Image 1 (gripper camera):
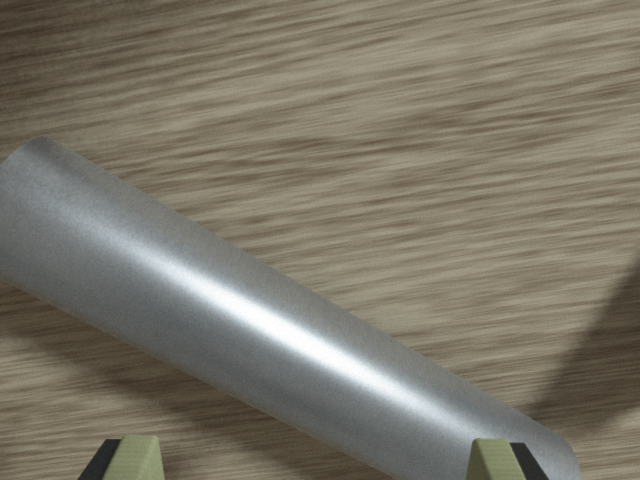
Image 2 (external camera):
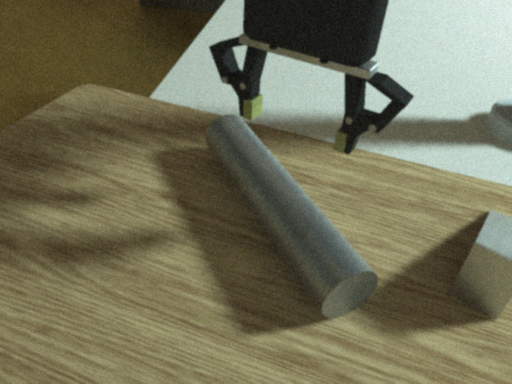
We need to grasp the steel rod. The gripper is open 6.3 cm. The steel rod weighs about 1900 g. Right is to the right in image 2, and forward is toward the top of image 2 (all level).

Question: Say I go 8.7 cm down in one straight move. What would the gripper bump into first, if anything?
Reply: The steel rod
